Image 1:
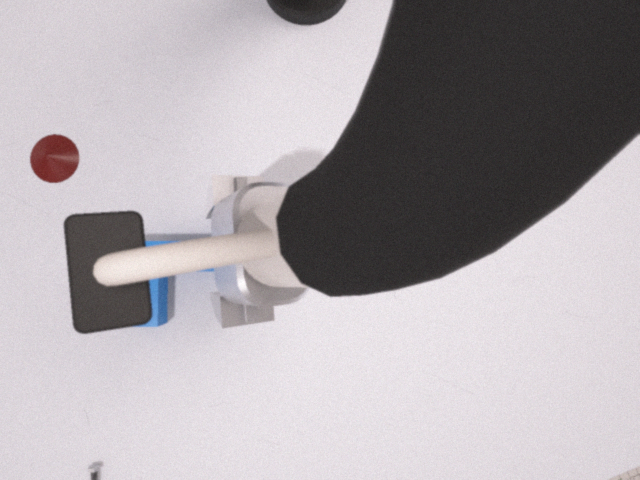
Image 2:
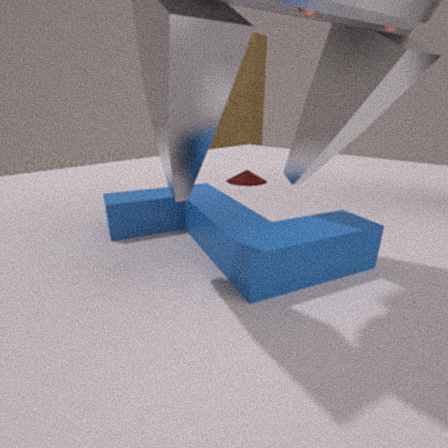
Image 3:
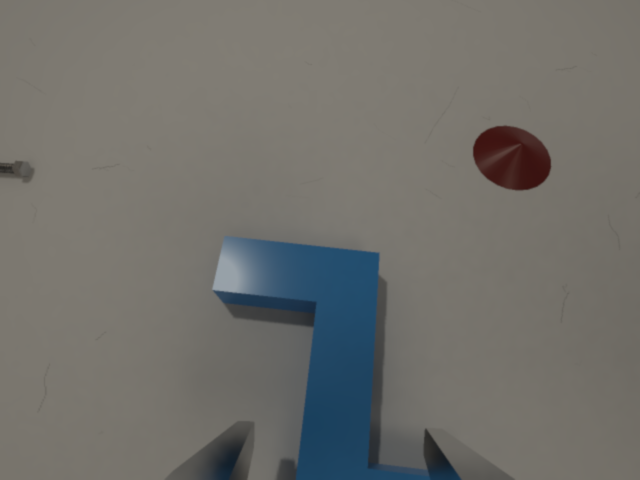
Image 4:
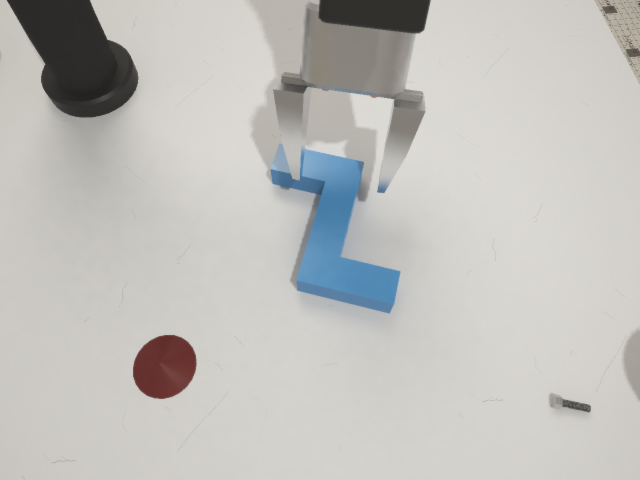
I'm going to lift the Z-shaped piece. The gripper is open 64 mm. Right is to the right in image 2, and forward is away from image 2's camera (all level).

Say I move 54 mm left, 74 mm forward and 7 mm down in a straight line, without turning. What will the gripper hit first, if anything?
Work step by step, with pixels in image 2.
Path of the gripper's tip: [240, 185] to [164, 170]
Height above the table: 44 mm to 37 mm
Nothing is in the way.
Answer: Nothing
